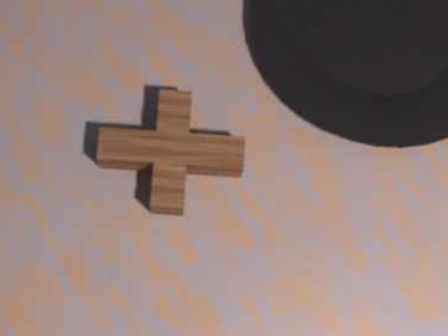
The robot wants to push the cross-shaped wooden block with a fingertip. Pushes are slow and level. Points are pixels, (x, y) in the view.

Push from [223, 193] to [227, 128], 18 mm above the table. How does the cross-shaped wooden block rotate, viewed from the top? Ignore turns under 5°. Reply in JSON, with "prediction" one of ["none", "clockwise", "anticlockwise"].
{"prediction": "anticlockwise"}
